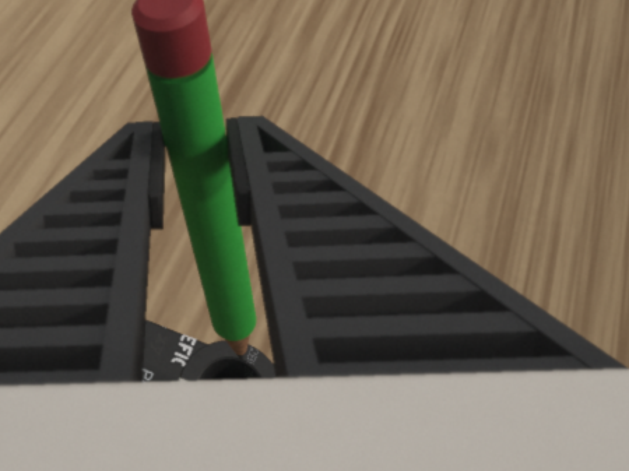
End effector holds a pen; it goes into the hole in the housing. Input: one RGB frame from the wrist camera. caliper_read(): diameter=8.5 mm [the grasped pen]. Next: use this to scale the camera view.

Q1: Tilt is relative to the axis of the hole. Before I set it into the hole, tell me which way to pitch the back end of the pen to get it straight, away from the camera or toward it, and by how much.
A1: Toward the camera by 2.3°

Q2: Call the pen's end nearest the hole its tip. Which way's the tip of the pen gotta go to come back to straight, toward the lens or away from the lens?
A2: Away

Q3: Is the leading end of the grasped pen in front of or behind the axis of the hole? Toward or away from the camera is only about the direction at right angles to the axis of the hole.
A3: Behind

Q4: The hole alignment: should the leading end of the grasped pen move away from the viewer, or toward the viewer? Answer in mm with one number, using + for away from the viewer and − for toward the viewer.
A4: -4.1
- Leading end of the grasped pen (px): [242, 358]
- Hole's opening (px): [230, 390]
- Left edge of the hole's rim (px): [197, 388]
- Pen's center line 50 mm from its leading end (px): [213, 221]
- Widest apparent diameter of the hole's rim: 68 px
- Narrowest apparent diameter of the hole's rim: 65 px
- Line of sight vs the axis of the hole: 19.1°
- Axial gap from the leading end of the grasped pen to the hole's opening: 7.5 mm
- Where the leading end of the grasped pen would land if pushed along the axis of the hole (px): [241, 371]
